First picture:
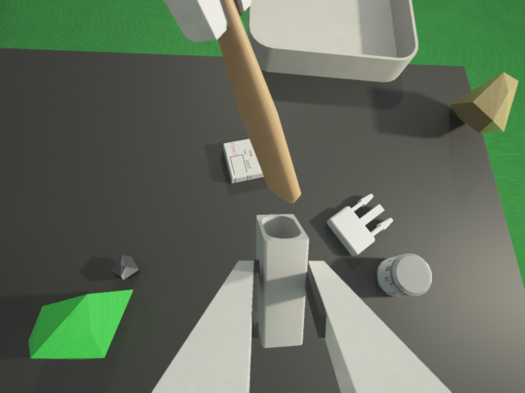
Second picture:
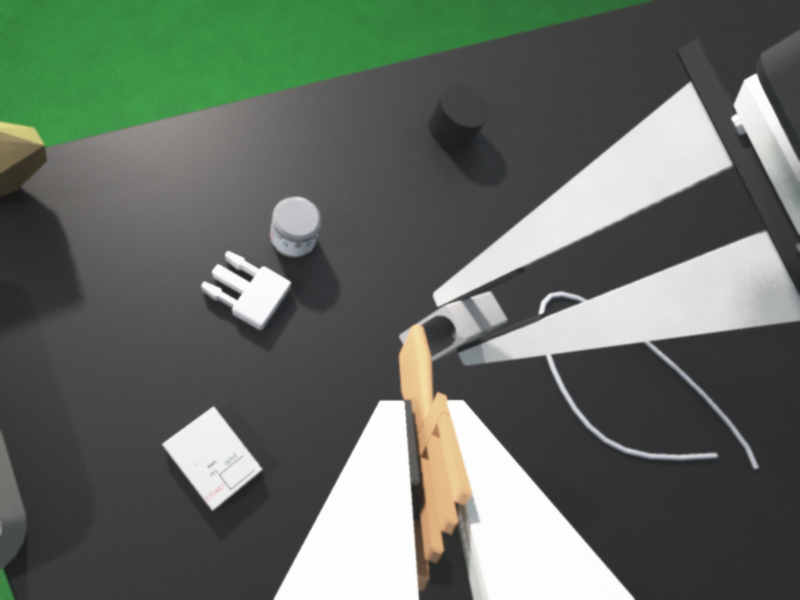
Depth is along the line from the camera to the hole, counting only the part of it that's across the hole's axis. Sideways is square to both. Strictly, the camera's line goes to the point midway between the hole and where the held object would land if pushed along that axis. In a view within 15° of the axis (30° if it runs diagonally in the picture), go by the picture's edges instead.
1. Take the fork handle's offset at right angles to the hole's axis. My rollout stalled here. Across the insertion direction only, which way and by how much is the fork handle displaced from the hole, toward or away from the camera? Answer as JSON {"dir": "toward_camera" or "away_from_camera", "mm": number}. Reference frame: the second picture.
{"dir": "away_from_camera", "mm": 1.9}
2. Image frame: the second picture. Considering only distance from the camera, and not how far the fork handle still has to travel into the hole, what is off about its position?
It is too far from the camera
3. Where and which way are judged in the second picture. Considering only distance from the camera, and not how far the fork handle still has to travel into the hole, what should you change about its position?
Move it closer to the camera
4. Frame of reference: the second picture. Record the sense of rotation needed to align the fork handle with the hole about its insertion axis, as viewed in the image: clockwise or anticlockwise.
clockwise
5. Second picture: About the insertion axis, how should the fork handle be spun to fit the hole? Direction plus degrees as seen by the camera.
CW 32°
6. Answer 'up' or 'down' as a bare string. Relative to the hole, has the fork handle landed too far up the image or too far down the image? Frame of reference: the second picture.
up
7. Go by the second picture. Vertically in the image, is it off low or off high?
High
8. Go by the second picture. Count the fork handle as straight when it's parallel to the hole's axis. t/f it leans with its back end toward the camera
true
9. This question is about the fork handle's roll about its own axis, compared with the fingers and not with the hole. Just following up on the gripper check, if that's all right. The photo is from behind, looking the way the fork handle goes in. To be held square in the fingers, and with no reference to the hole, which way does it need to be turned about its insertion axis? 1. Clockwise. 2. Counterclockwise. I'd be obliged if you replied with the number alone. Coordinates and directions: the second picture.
2
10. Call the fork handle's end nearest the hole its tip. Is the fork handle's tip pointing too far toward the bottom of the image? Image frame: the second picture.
No
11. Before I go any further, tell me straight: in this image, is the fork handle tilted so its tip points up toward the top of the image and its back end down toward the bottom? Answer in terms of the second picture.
Yes
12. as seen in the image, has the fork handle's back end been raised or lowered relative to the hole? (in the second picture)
it's been lowered.
